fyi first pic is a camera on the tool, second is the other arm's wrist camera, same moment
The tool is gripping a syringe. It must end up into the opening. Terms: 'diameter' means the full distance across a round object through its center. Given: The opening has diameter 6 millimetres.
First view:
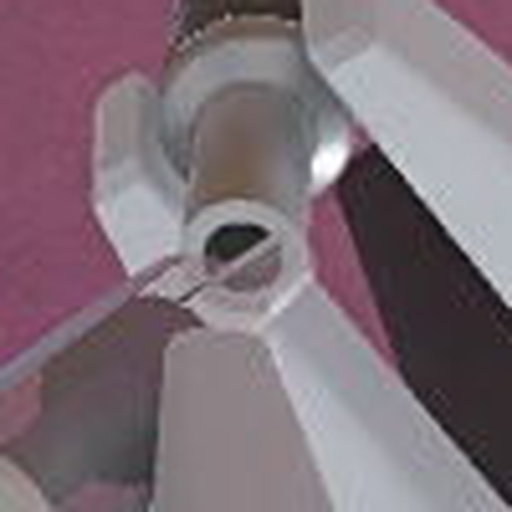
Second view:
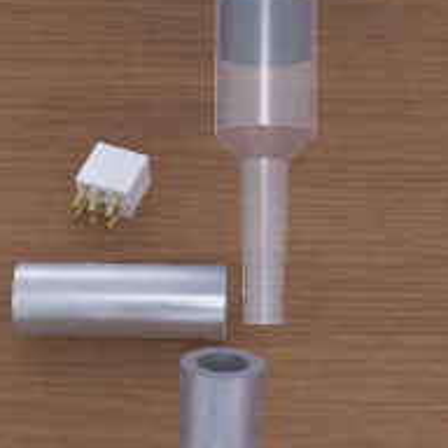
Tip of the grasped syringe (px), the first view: (286, 261)
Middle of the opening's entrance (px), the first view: (242, 257)
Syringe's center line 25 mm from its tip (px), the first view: (175, 355)
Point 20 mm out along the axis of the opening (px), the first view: (226, 406)
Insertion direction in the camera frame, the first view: [0.14, -0.40, 0.91]
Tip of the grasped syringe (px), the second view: (263, 324)
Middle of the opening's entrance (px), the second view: (223, 362)
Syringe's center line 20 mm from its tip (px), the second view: (264, 142)
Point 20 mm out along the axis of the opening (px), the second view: (232, 185)
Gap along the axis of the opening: 5 mm
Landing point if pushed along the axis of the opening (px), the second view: (260, 364)
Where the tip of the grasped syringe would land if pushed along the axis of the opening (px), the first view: (288, 229)
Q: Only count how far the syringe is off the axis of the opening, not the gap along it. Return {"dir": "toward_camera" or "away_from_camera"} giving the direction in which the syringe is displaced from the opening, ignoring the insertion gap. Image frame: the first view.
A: {"dir": "toward_camera"}
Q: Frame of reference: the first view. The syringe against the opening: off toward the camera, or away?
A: toward the camera
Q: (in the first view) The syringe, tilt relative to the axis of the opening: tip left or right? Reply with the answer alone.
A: Right
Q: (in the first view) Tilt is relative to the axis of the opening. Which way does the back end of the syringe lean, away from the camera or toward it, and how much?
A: Toward the camera, 14 degrees.
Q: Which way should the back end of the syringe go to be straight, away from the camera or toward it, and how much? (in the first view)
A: Away from the camera, 14 degrees.
